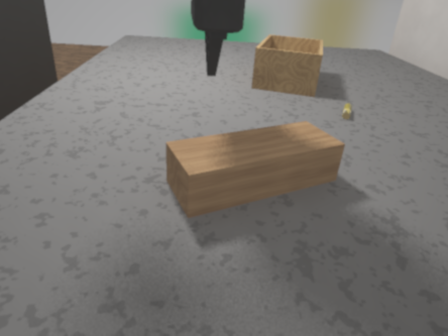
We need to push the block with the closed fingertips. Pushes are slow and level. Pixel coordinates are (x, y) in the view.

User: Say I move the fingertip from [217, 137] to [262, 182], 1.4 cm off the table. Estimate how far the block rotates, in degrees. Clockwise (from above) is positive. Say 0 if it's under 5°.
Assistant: -44
